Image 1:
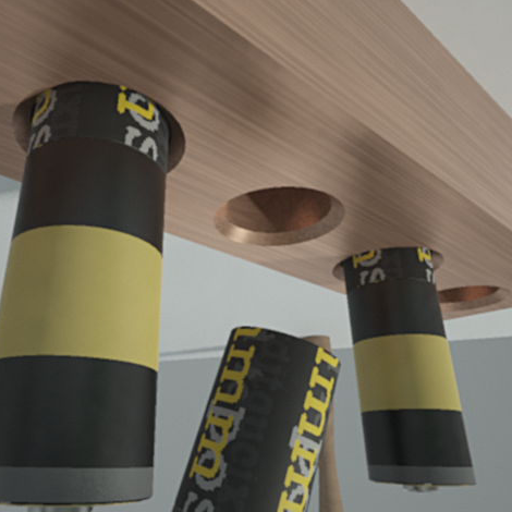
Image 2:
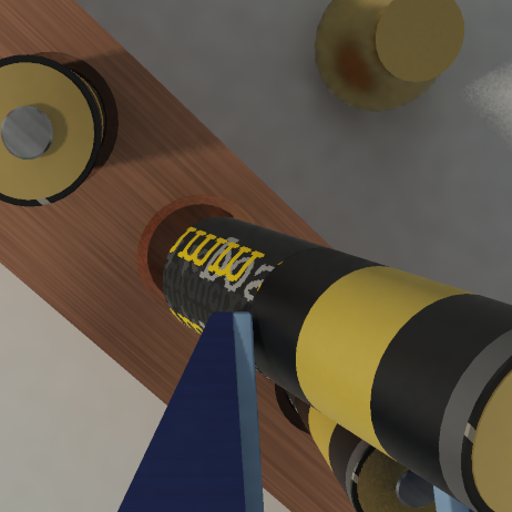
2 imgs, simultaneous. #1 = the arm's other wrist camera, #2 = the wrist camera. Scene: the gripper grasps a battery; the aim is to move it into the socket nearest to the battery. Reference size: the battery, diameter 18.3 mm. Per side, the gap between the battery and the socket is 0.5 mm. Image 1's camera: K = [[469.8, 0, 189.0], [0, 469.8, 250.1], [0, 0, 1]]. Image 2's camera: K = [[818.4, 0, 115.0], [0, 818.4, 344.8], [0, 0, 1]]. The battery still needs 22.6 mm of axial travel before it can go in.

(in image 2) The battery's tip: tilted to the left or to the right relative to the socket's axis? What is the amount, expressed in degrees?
Left, 19°
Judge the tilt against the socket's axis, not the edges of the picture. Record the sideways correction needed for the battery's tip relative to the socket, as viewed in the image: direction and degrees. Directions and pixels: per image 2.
Right, 19°
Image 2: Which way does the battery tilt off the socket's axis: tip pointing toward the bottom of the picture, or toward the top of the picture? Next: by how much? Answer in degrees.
Up, 1°
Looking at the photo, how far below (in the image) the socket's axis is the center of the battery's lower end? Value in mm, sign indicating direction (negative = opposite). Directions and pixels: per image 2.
-2
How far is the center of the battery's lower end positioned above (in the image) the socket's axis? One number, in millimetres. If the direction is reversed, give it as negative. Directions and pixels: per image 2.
2
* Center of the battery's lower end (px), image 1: (284, 346)
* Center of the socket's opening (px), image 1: (277, 220)
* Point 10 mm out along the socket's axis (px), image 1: (281, 271)
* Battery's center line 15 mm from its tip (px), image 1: (258, 439)
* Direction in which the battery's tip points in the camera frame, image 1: [0.34, -0.87, 0.37]
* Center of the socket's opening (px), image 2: (200, 258)
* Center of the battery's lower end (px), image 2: (215, 274)
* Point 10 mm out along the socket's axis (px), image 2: (206, 269)
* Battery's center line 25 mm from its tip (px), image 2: (301, 314)
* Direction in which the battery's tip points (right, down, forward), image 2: [-0.33, -0.28, 0.90]
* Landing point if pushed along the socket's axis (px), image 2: (200, 249)
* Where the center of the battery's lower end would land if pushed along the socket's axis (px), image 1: (276, 224)
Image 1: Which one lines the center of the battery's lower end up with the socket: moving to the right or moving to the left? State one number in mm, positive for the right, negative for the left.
0
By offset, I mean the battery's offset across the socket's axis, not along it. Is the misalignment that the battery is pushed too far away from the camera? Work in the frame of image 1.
Yes
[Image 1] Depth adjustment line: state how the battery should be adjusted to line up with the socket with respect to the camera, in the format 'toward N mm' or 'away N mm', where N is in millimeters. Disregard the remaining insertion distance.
toward 2 mm
